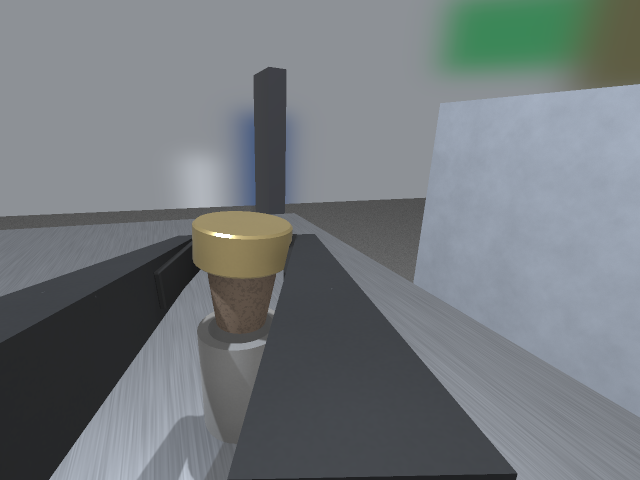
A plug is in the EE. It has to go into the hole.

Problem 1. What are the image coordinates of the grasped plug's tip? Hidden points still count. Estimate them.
(241, 319)

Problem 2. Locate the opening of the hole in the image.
(241, 324)

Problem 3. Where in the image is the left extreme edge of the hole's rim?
(208, 327)

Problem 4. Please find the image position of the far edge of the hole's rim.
(240, 308)

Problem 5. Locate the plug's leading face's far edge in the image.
(240, 307)

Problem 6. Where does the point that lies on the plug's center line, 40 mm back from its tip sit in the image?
(243, 235)

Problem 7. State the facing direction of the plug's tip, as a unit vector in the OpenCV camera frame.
[-0.10, 0.94, 0.32]

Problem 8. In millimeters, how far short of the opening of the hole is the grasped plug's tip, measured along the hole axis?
2 mm

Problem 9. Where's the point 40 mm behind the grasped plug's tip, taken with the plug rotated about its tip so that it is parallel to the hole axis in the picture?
(238, 234)

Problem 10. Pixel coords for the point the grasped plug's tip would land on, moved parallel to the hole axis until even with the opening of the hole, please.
(241, 324)

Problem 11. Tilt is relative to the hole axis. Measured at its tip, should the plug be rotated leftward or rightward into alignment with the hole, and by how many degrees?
Rightward, 3°

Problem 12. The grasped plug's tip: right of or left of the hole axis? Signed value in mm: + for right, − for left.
0

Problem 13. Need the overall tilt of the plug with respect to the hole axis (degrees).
3°
